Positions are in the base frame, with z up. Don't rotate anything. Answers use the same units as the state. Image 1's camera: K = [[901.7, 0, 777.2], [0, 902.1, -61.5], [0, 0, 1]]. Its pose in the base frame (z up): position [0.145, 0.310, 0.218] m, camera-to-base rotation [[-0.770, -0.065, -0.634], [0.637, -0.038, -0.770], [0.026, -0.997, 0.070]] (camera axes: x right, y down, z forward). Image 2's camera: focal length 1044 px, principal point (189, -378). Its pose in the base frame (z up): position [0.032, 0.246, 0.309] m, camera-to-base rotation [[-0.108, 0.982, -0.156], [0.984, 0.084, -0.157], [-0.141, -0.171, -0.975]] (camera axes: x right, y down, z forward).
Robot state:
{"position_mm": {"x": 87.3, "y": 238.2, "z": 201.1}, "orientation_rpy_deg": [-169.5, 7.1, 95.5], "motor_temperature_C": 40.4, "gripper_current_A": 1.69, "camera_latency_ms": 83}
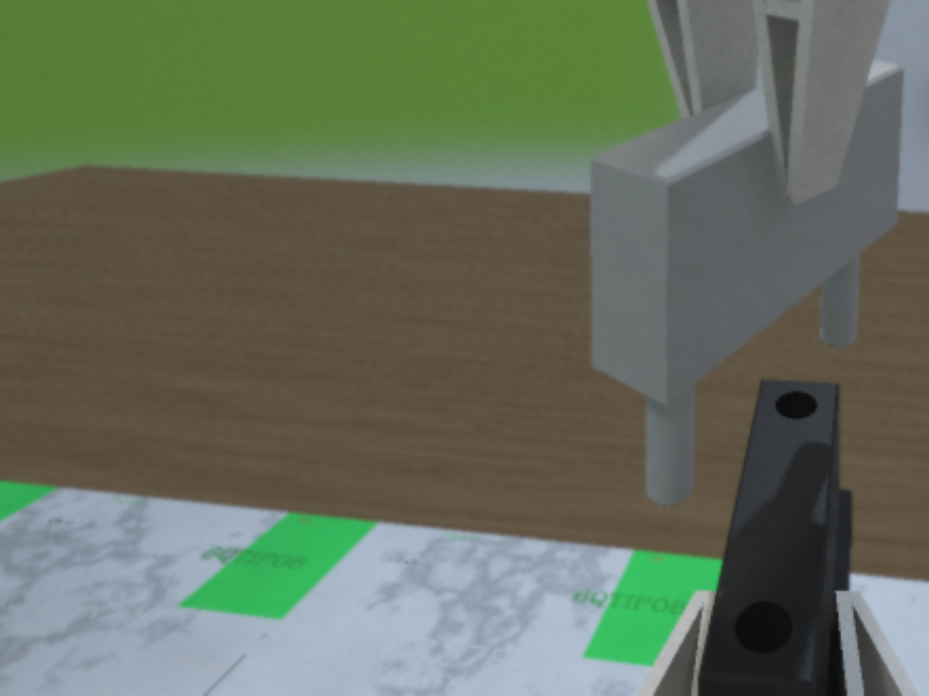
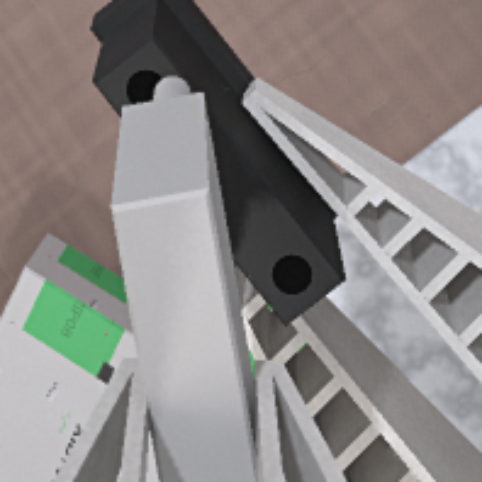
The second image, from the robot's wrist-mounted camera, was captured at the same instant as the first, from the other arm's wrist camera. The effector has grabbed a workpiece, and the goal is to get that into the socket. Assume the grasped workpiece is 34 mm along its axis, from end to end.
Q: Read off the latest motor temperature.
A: 40.4 C
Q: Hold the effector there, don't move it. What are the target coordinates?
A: {"x": 87.3, "y": 238.2, "z": 201.1}
